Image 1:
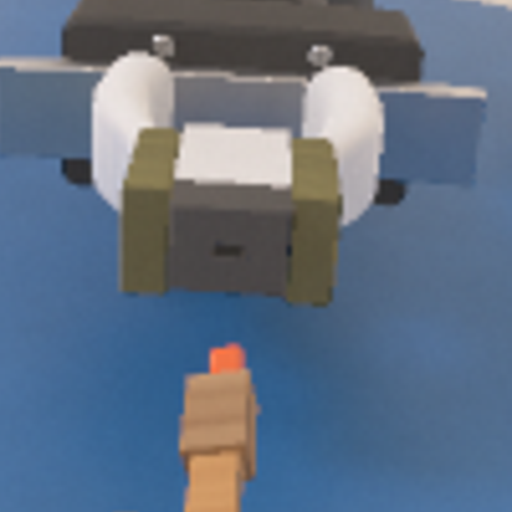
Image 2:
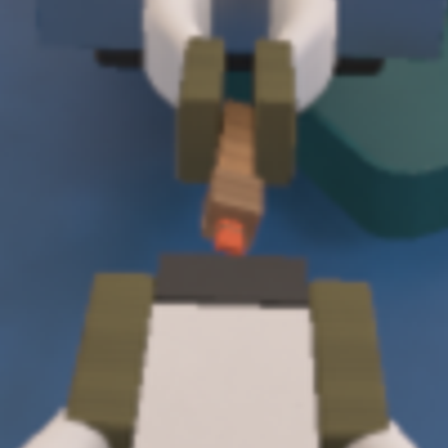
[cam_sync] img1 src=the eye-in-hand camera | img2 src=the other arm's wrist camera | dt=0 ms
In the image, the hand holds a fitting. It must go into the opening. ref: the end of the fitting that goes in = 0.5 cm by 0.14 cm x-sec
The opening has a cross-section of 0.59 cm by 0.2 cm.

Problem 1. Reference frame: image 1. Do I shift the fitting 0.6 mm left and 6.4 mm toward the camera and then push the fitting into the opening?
No. Swing the fitting's back end 9° toward the camera, pivoting on its tip. Turn it 14° clockwise, as seen from its back end. Then make that move, and guide it straight in.
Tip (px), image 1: [225, 350]
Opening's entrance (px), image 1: [228, 251]
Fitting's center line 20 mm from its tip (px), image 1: [218, 444]
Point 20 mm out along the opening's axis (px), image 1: [224, 311]
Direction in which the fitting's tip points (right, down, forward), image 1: [0.06, -0.64, 0.76]
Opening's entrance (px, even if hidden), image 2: [231, 298]
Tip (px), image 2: [229, 249]
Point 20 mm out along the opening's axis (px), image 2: [234, 219]
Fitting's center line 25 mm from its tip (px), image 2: [233, 188]
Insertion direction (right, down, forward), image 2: [-0.03, 0.49, -0.87]
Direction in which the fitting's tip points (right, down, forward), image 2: [-0.03, 0.35, -0.94]
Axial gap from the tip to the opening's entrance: 20.5 mm
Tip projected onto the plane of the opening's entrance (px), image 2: [226, 332]
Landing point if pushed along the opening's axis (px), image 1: [229, 286]
